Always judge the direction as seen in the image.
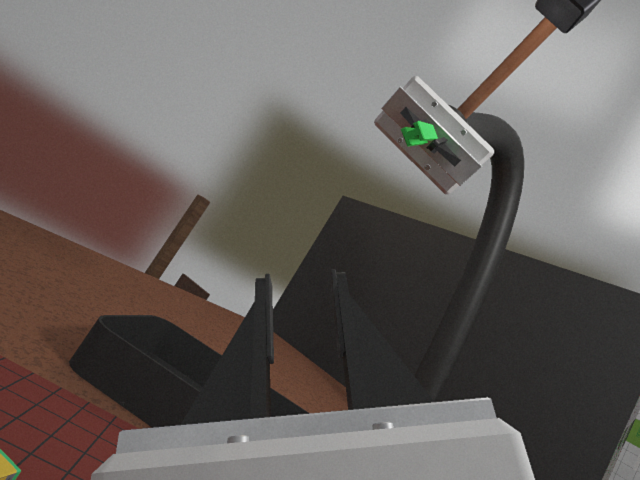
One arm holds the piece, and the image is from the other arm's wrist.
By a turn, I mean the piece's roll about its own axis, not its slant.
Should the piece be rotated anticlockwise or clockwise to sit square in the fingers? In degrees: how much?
Anticlockwise, 23°
